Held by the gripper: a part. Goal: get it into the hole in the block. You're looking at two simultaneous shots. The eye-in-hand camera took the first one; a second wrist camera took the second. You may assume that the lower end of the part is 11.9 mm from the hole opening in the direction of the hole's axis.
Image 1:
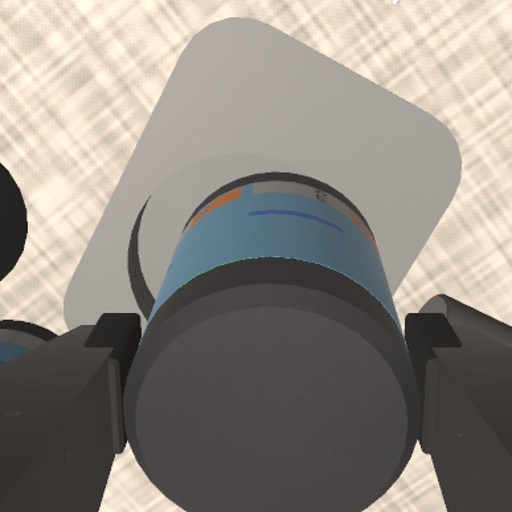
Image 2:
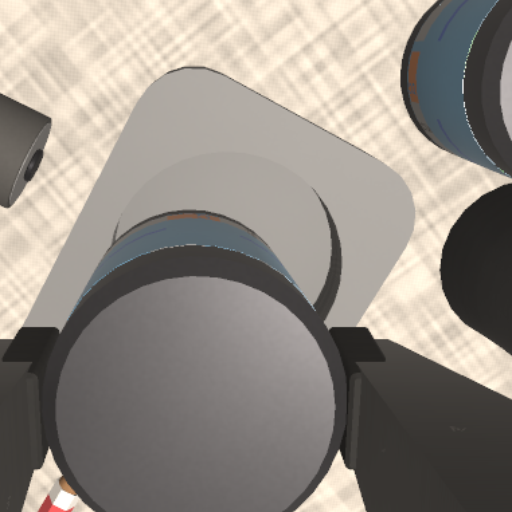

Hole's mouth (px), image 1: [241, 266]
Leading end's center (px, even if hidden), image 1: [277, 265]
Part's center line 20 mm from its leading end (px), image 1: [275, 315]
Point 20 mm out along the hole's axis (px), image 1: [237, 302]
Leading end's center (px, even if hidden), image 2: [189, 307]
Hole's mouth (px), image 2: [225, 267]
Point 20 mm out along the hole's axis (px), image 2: [230, 300]
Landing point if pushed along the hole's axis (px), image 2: [189, 287]
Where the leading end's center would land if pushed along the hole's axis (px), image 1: [276, 246]
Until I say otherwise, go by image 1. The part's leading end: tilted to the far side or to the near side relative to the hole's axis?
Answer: Near side
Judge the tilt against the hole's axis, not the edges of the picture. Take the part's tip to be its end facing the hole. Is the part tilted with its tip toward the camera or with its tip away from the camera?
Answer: It's tilted 5° with its tip toward the camera.
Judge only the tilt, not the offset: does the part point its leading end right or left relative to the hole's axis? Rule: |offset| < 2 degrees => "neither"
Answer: neither
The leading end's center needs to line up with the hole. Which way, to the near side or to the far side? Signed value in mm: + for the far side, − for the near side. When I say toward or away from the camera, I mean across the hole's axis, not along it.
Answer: +5
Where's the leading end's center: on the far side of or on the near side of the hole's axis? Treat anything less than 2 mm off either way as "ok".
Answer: Near side
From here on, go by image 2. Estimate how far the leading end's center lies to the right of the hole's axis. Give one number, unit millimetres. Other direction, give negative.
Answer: -7
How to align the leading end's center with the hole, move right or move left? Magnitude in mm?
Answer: 7 mm right
